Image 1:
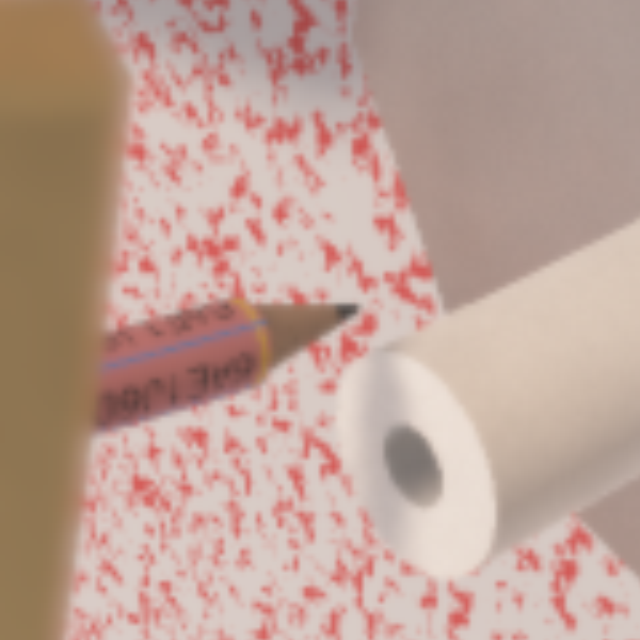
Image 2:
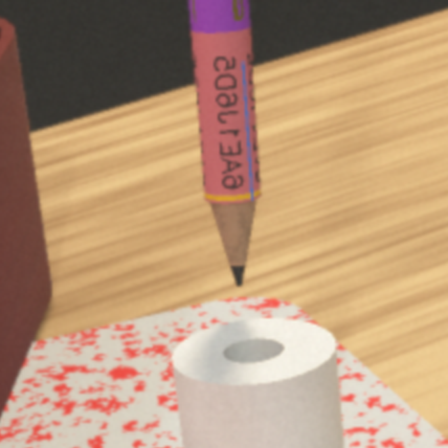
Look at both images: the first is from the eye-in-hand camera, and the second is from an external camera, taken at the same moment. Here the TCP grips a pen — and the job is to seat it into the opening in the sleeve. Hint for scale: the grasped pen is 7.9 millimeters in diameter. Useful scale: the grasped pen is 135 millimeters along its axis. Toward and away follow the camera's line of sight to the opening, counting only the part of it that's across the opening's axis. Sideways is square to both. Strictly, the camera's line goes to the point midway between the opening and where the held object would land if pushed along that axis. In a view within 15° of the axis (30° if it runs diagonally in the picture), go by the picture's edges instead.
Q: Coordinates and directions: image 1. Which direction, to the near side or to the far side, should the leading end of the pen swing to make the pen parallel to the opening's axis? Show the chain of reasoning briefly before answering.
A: Leading end at (358, 307)
20 mm back along its center line: (170, 363)
If it were straight, that would be at (168, 390)
The difference has a component of 10.1 px to the near side
At about 5.66 px/mm, that's 10.1 / 5.66 = 1.8 mm
Its tail end leans asin(1.8 / 20) = 5° that way, so its leading end points to the far side
Answer: near side
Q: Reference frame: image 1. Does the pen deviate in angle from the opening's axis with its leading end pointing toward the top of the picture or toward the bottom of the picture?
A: down
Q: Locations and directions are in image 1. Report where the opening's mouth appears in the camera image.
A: (412, 466)
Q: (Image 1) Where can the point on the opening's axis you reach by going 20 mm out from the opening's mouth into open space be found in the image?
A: (232, 554)
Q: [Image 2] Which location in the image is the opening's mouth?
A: (253, 350)
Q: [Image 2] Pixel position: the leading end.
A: (239, 286)
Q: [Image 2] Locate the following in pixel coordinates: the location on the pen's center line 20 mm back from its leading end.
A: (229, 143)
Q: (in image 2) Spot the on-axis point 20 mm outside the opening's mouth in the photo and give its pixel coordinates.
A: (238, 209)
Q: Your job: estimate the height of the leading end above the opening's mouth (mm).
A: 3.0
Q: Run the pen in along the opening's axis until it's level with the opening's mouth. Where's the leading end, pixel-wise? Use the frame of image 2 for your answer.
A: (241, 306)
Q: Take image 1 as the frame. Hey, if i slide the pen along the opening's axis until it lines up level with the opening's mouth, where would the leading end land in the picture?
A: (384, 295)
